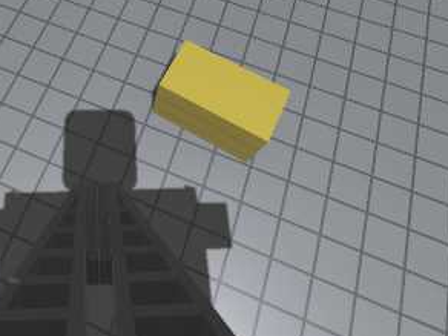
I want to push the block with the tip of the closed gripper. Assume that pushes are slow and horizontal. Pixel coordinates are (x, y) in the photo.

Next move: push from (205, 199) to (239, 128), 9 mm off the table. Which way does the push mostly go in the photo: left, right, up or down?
up

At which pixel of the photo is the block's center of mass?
(216, 102)

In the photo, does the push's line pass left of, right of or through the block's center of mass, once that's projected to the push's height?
Right of it

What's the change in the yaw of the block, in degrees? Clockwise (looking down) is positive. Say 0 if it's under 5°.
-24
